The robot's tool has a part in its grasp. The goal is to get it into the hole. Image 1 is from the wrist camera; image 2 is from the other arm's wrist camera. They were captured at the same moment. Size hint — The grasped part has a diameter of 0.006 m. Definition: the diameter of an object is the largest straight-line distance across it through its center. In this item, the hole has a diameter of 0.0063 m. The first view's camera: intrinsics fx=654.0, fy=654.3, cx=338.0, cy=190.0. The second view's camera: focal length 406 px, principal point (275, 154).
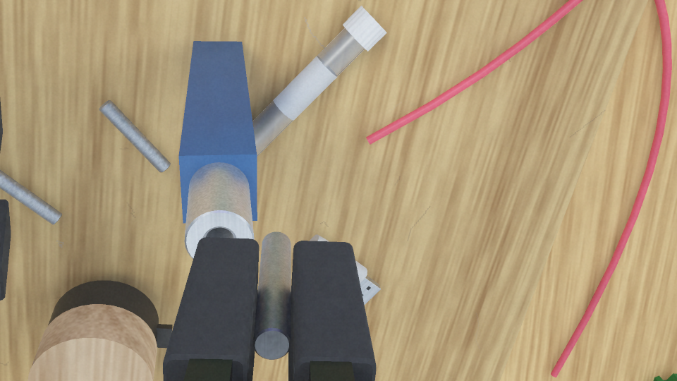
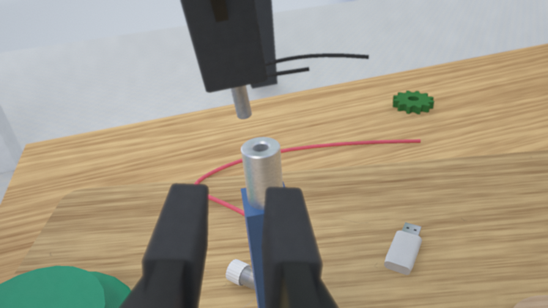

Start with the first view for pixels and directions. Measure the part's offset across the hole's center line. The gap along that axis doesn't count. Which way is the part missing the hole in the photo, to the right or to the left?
It's missing it to the right.
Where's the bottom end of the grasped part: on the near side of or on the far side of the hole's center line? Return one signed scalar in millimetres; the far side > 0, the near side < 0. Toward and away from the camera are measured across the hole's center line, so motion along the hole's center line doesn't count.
-3.1
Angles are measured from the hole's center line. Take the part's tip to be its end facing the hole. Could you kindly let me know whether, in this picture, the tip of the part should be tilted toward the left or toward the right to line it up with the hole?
The tip should be tilted toward the left.
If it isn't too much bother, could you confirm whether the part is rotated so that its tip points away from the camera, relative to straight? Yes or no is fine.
Yes
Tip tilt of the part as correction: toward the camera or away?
As correction, the tip should be tilted 5° toward the camera.
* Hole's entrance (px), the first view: (219, 241)
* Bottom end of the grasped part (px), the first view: (276, 244)
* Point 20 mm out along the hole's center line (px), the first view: (220, 295)
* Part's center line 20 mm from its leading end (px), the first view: (274, 293)
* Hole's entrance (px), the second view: (260, 146)
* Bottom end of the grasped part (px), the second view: (244, 115)
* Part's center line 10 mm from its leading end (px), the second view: (239, 93)
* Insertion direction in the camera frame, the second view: [0.07, 0.84, 0.54]
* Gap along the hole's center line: 8.1 mm
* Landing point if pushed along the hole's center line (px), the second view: (246, 133)
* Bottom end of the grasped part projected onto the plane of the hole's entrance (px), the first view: (273, 224)
